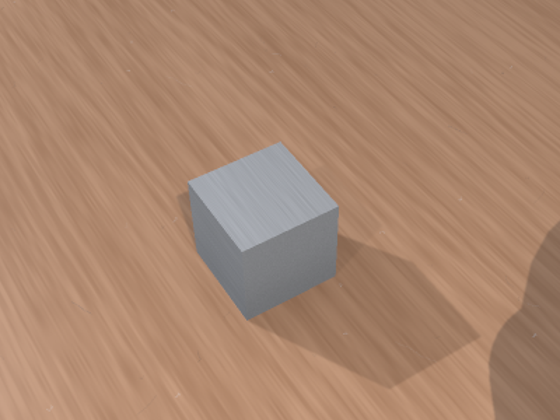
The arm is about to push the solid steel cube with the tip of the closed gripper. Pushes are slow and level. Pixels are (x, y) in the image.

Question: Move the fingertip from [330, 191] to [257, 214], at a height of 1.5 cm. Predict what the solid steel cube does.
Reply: It slides, and turns counterclockwise by about 40° (seen from above).
